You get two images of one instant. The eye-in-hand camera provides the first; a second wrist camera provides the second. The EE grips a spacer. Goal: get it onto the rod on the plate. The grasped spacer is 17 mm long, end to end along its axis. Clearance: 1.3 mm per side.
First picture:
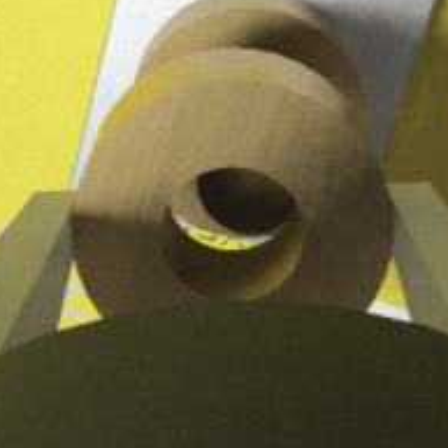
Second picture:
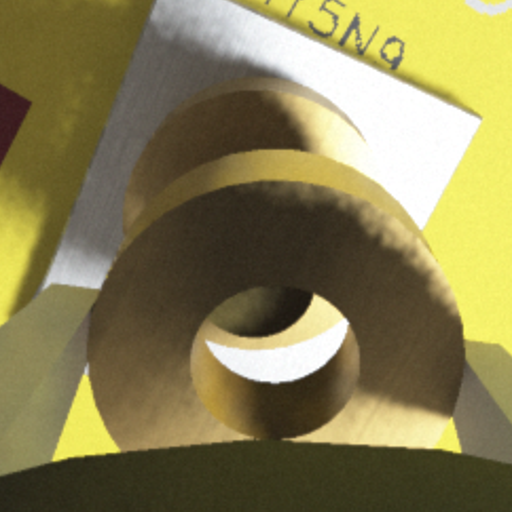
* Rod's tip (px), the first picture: (251, 183)
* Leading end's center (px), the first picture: (232, 189)
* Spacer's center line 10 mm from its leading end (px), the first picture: (232, 214)
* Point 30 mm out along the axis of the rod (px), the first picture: (257, 265)
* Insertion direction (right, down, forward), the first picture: [-0.02, -0.30, 0.96]
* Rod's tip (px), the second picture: (253, 280)
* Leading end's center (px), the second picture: (273, 314)
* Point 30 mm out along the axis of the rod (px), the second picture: (249, 362)
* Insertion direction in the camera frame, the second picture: [0.03, -0.38, 0.92]
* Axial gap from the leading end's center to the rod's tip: 7 mm
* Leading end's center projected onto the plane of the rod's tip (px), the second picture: (273, 296)
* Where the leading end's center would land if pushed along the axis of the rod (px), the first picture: (232, 172)
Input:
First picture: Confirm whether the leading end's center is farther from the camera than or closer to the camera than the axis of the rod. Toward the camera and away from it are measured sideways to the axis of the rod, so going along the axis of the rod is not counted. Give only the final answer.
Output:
Closer
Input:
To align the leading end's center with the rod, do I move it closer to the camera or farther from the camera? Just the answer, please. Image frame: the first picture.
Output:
Farther
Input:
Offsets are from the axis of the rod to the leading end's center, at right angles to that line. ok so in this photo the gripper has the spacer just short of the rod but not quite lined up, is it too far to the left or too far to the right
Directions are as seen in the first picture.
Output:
too far to the left
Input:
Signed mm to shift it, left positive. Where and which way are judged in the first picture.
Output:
-3 mm
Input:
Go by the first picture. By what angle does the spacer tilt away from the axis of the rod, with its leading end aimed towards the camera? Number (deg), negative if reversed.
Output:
0
